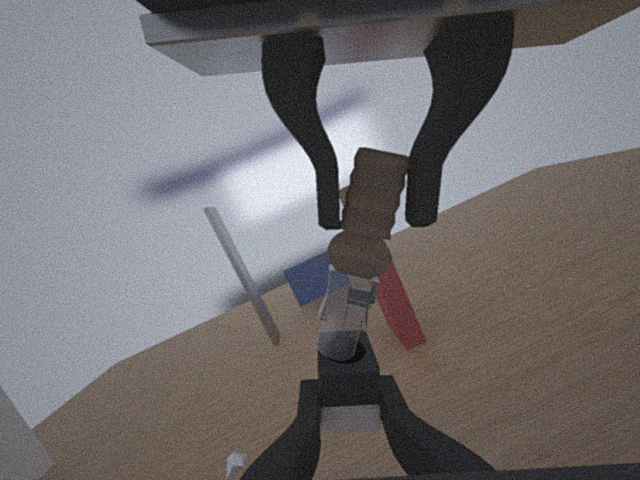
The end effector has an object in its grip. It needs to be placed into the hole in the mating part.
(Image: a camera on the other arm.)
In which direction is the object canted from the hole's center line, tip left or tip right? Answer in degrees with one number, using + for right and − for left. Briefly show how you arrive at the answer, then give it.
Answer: Tip at (334, 348)
50 mm back along its center line: (368, 211)
If it were straight, that would be at (328, 208)
The difference has a component of 40.4 px right
At about 3.07 px/mm, that's 40.4 / 3.07 = 13.2 mm
Its back end leans asin(13.2 / 50) = 15° that way, so its tip points left
Final answer: -15
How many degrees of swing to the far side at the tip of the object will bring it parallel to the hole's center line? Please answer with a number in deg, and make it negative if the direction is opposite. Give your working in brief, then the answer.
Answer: If it were straight, the object would be seen about 56° from end-on
It's seen about 59° from end-on
Its back end leans 59 - 56 = 3° to the far side, so its tip points to the near side
Final answer: 3
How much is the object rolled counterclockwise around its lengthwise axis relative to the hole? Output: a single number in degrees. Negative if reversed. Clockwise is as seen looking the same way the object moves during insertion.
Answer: -6
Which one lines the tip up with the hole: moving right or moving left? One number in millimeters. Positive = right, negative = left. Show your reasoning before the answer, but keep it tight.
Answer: Tip at (334, 348), hole at (344, 349)
Gap along the axis ≈ 1.9 mm
Pushed straight in, it lands at (335, 353)
Its miss has a component of 9.9 px left
Scale that way ≈ 2.74 px/mm
Offset = 9.9 / 2.74 = 3.6 mm
Final answer: 3.6
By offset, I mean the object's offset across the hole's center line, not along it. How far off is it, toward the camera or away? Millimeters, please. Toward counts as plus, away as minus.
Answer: +2.3 mm
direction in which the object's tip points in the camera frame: [-0.22, 0.97, 0.14]
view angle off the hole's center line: 56 deg
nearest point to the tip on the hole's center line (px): (344, 344)
